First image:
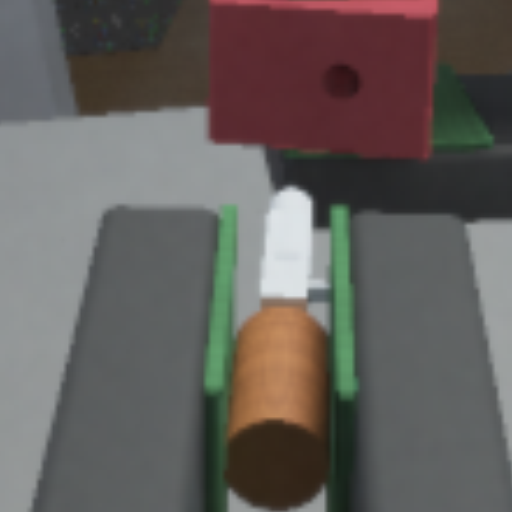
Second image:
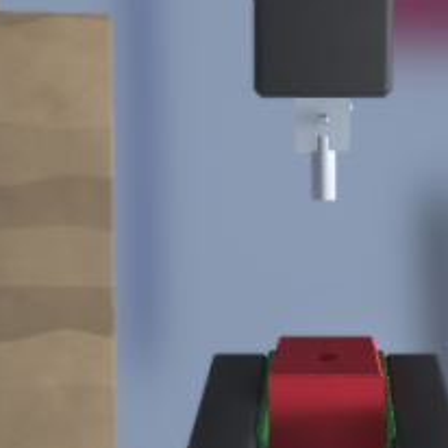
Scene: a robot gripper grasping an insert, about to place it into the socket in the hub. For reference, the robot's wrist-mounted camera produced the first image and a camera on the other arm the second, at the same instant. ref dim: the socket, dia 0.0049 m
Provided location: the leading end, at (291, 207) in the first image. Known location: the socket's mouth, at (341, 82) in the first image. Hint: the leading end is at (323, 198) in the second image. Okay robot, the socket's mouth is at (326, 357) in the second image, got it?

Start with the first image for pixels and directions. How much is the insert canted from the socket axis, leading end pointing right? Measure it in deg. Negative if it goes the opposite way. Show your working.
Leading end at (291, 207)
30 mm back along its center line: (280, 383)
If it were straight, that would be at (251, 380)
The difference has a component of 28.7 px right
At about 11.3 px/mm, that's 28.7 / 11.3 = 2.5 mm
Its tail end leans asin(2.5 / 30) = 5° that way, so its leading end points left
=> -5
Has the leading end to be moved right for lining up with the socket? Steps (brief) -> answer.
Leading end at (291, 207), socket at (341, 82)
Gap along the axis ≈ 30.1 mm
Pushed straight in, it lands at (318, 84)
Its miss has a component of 21.1 px left
Scale that way ≈ 7.98 px/mm
Offset = 21.1 / 7.98 = 2.6 mm
=> yes
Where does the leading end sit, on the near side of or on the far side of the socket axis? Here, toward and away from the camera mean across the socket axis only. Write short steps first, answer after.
The first image: leading end at (291, 207), socket at (341, 82)
The second image: leading end at (323, 198), socket at (326, 357)
Let g be the gap along the axis, d the offset away from the first image's camera, and s the offset to the right in the first image
s ≈ -2.6 mm
In the first image it looks 14.0 mm out along the axis: 0.44 g + 0.9 d + 0.01 s = 14.0
In the second image it looks 29.7 mm out along the axis: 0.96 g + 0.04 d - 0.26 s = 29.7
Solving: g = 30.2 mm, d = 0.8 mm
=> far side
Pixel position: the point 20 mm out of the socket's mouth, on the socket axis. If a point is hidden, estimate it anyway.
(325, 158)
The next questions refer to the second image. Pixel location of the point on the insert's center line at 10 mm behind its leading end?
(322, 147)
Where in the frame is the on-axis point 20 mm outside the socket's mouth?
(326, 252)
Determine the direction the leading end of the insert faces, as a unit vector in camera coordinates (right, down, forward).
[0.00, 0.99, 0.10]
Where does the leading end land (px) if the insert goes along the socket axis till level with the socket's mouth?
(323, 353)
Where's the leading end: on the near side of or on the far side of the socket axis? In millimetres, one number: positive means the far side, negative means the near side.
+2.8
